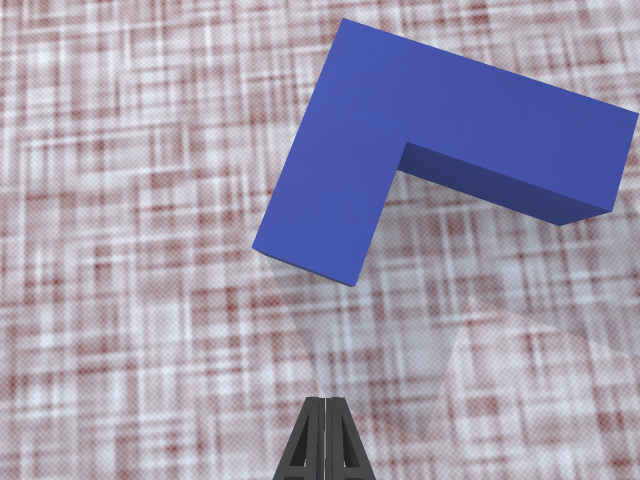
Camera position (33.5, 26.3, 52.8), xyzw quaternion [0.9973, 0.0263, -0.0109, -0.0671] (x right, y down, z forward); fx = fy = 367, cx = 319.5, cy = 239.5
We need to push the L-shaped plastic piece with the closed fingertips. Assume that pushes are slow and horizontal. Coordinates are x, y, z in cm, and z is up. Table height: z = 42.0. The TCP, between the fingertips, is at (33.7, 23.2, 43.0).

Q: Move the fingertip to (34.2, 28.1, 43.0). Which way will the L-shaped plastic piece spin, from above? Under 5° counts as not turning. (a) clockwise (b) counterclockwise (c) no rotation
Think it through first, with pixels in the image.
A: The push goes from (325, 411) to (355, 225).
In the image, it goes mostly up.
The center of mass is at (416, 152).
The push's line passes left of the center of mass.
Pushing up, left of the center of mass, turns it clockwise.
Answer: a

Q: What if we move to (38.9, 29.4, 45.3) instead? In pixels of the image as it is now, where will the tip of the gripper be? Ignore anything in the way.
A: (588, 154)
